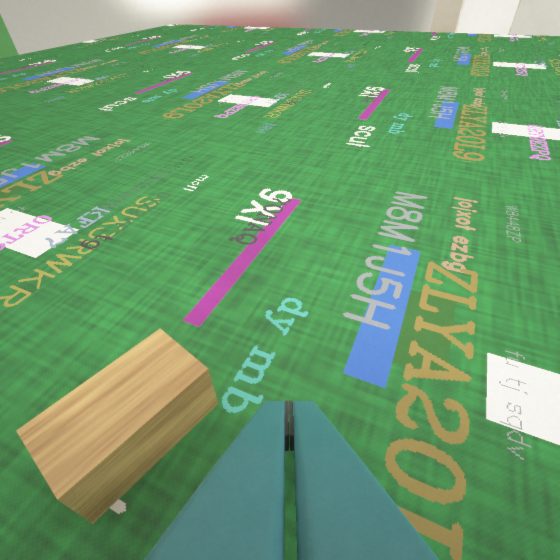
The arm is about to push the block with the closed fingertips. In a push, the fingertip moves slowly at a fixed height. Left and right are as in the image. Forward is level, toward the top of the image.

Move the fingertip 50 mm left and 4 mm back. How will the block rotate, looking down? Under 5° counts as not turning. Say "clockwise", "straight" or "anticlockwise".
anticlockwise
